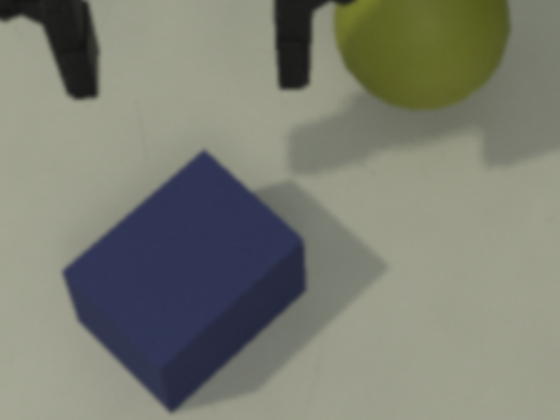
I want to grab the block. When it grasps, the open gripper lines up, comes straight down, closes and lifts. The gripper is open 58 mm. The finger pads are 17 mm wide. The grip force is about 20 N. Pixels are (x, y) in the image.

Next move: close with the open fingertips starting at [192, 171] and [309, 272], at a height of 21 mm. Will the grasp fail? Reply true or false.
false
